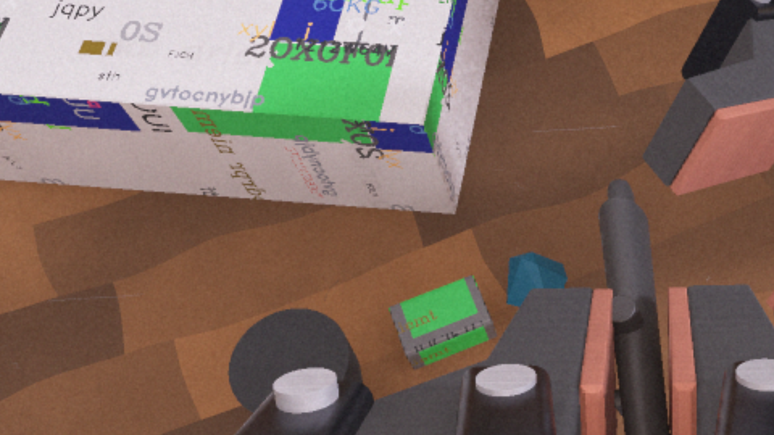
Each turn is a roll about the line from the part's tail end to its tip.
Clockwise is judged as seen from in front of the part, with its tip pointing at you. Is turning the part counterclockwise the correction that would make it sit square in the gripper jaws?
Yes
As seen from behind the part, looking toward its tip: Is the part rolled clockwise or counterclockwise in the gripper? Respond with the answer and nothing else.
Counterclockwise
